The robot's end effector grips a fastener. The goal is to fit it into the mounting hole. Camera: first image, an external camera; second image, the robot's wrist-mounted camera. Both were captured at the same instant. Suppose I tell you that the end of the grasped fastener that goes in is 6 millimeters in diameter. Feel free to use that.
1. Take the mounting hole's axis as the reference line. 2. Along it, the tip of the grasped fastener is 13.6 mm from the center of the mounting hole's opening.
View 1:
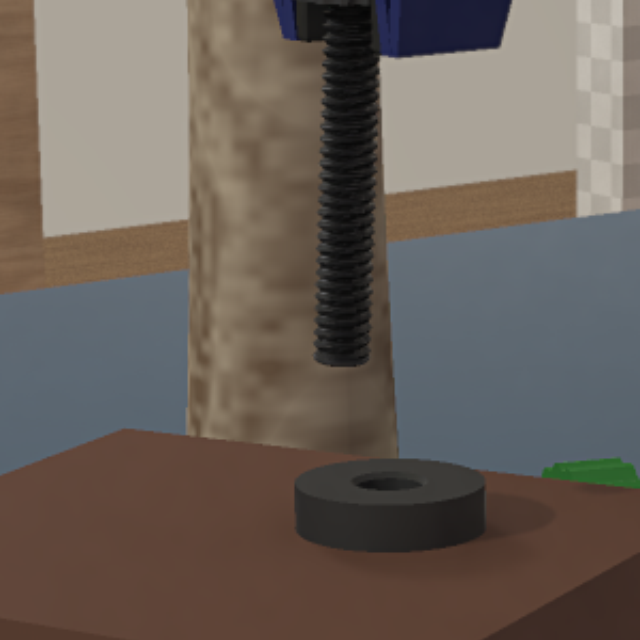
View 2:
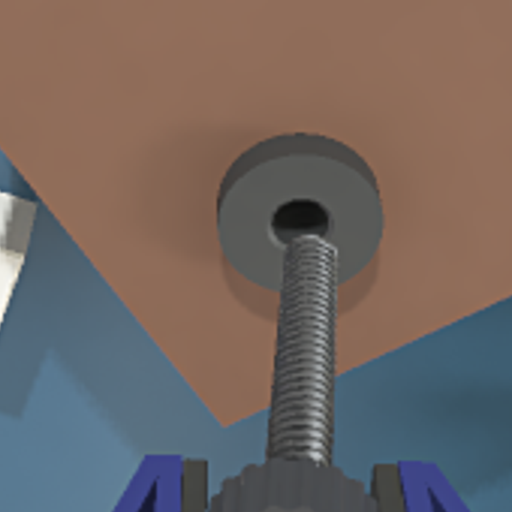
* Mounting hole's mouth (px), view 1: [389, 481]
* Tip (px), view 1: [341, 359]
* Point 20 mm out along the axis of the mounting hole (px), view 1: [386, 294]
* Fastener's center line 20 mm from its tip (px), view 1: [347, 171]
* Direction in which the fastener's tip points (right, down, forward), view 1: [0.03, 0.95, 0.32]
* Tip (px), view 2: [311, 255]
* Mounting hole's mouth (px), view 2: [300, 226]
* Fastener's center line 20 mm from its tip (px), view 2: [303, 377]
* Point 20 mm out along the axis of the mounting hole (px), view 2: [310, 331]
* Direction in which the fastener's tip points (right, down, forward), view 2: [0.10, -0.50, 0.86]
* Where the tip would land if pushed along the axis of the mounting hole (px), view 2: [304, 188]
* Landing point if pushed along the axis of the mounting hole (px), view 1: [343, 487]
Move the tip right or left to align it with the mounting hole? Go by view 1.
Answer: Right
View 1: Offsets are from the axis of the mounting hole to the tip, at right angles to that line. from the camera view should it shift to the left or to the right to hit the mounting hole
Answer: to the right
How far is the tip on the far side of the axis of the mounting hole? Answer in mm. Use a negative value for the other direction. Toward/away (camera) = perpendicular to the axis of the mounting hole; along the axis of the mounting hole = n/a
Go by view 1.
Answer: -2
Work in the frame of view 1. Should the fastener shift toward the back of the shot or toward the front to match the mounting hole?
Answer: Toward the back
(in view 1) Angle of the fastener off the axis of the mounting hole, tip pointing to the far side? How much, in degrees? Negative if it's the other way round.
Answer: 5
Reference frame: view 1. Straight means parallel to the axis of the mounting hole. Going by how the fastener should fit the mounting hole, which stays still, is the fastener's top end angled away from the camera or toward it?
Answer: The top end is angled 5 degrees toward the camera.
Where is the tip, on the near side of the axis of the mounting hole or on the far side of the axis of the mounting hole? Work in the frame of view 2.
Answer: Near side
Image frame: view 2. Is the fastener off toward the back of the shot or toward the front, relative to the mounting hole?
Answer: Toward the front
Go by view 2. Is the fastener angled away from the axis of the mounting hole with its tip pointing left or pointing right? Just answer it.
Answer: Right
